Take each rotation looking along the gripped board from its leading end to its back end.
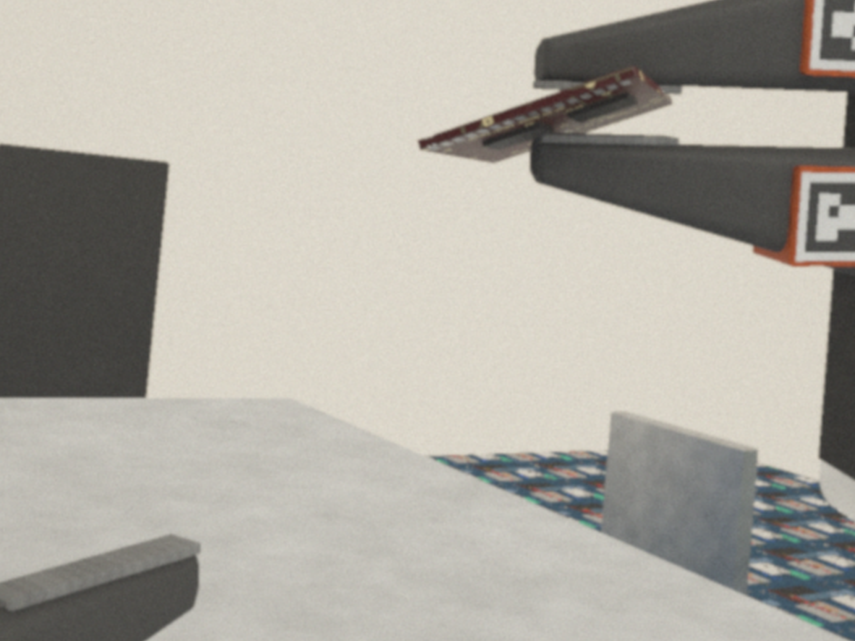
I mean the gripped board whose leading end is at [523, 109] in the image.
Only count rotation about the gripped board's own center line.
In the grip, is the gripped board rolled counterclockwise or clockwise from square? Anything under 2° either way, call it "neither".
Counterclockwise

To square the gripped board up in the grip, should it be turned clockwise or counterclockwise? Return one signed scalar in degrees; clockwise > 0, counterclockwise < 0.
21.5
